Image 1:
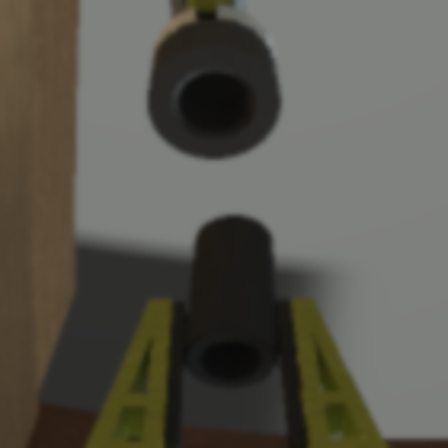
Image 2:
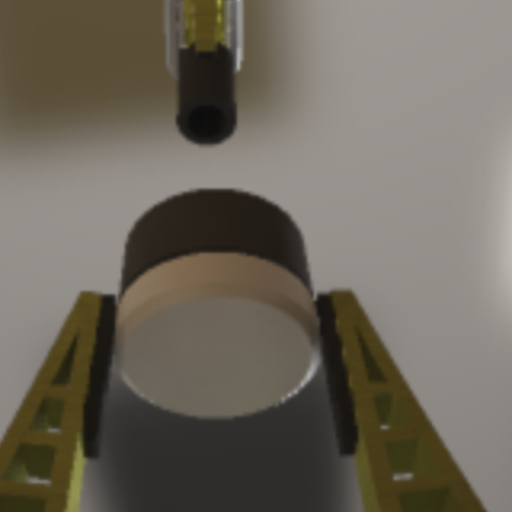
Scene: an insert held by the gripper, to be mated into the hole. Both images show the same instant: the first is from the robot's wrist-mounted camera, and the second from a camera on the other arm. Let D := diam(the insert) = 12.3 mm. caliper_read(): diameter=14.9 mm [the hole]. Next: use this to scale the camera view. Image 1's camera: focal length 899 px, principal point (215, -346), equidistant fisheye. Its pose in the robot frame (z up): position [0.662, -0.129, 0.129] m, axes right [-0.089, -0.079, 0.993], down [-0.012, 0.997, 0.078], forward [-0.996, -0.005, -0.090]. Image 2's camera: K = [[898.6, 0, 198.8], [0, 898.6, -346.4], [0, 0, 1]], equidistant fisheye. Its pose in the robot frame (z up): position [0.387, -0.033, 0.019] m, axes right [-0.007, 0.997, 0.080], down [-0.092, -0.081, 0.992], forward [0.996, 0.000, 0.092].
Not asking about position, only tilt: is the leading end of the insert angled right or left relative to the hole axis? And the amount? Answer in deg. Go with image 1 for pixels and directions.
2° right

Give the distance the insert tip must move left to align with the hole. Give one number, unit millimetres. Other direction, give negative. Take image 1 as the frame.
3.0

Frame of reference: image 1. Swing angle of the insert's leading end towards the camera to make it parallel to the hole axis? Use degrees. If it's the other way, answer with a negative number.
-1

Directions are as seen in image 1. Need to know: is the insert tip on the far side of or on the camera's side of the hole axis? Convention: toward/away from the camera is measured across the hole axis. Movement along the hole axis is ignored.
Camera's side

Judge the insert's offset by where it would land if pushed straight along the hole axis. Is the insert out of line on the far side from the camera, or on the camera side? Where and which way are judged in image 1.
On the camera side, 0.8 mm.
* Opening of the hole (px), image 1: (214, 104)
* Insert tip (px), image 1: (234, 244)
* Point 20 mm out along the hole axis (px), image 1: (214, 154)
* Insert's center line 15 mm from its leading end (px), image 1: (232, 305)
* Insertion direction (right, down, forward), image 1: [0.00, 0.00, 1.00]
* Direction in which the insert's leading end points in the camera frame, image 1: [0.03, -0.01, 1.00]
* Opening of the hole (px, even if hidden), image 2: (214, 257)
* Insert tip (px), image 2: (206, 121)
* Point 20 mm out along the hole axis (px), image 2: (213, 189)
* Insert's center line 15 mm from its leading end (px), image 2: (207, 86)
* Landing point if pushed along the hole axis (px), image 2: (208, 271)
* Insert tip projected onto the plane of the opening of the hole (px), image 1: (228, 101)

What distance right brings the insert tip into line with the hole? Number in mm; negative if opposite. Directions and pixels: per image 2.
0.9
